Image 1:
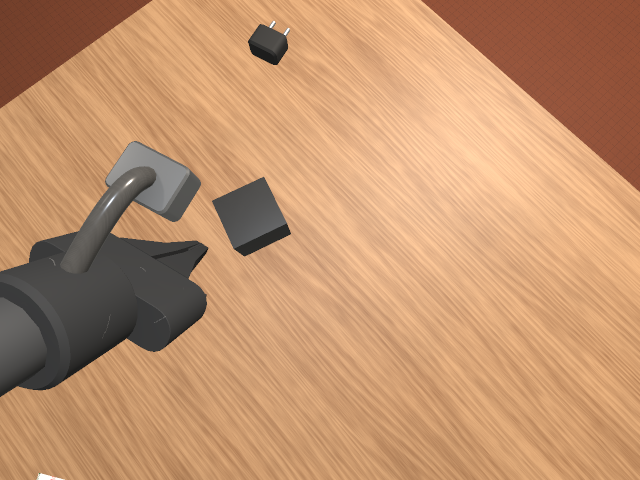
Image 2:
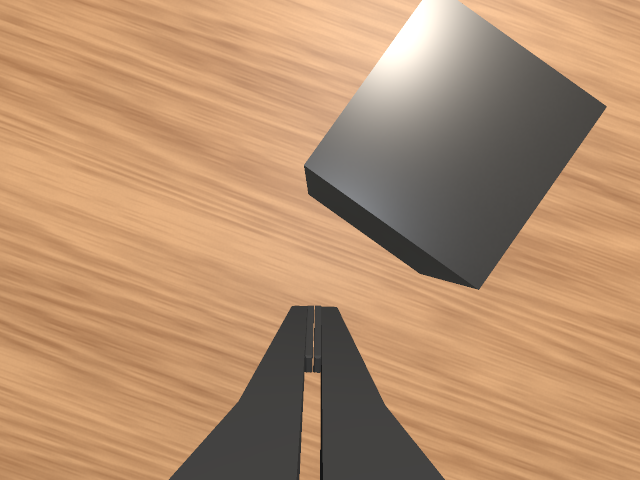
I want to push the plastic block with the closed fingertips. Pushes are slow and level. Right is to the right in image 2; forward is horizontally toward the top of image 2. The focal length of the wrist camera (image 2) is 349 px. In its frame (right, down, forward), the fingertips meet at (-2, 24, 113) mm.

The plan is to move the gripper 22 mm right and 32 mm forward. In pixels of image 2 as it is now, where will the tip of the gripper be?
(382, 214)

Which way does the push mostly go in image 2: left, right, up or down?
up

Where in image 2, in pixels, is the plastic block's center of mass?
(425, 159)

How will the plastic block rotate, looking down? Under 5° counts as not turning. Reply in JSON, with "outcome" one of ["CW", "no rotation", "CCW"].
{"outcome": "no rotation"}

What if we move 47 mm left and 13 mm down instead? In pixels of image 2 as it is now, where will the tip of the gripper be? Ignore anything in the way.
(184, 305)
